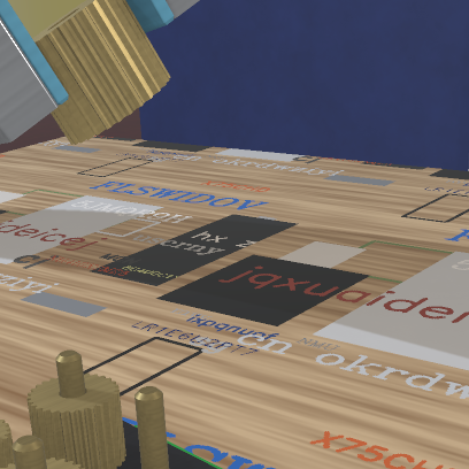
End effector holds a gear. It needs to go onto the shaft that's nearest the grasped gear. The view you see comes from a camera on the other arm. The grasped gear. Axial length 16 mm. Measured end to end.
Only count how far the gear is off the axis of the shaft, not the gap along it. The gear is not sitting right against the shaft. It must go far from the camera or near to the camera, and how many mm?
Near to the camera, by 1.0 mm.
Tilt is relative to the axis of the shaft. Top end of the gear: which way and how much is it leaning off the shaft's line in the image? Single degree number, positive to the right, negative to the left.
-27.8°
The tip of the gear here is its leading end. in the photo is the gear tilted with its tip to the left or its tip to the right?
right
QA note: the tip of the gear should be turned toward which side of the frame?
Left
